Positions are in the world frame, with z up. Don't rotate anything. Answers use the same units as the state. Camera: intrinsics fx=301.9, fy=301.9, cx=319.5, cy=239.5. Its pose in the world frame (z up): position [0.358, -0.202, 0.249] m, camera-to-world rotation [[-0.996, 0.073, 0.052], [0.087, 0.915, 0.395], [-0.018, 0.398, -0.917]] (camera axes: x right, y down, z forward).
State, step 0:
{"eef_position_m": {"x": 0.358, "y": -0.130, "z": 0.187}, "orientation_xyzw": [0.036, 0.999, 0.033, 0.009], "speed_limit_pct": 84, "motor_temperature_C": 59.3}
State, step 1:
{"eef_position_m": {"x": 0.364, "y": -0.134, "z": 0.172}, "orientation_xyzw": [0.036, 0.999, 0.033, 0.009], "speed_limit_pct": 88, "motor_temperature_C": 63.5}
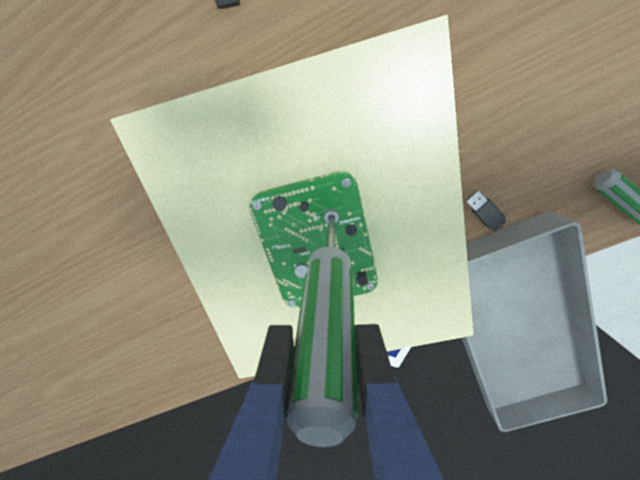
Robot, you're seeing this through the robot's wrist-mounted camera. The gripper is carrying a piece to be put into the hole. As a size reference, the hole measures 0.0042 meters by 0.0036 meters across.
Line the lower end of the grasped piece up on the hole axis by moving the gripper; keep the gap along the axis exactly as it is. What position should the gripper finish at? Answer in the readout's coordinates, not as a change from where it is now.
{"x": 0.364, "y": -0.135, "z": 0.172}
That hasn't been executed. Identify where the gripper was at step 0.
{"x": 0.358, "y": -0.130, "z": 0.187}
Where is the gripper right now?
{"x": 0.364, "y": -0.134, "z": 0.172}
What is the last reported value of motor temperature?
63.5 C
